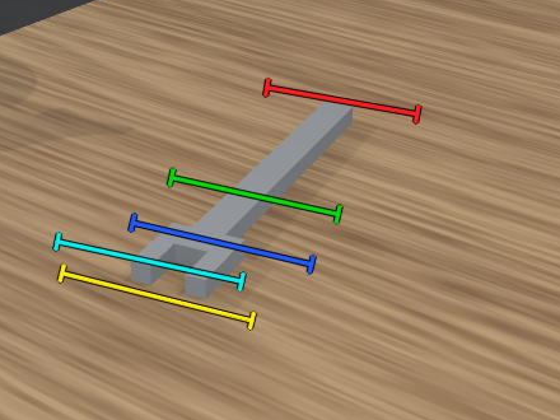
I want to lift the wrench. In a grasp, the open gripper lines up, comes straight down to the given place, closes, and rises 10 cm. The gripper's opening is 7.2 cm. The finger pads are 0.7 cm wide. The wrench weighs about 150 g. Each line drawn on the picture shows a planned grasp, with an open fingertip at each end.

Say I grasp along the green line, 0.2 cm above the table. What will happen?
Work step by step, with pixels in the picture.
Open fingertips: [171, 177] and [338, 214]
Way in: clear.
The fingers overlap it by 0.6 cm from their tips.
Width at the pads: 1.2 cm
Once gripped, the pads press on it head-on.
Weight: about 150 g
Center of mass: [257, 192], 0.0 cm horizontally from the middle of where it's gripped
The pads can hold that.
Answer: It's held firmly, and lifts cleanly.
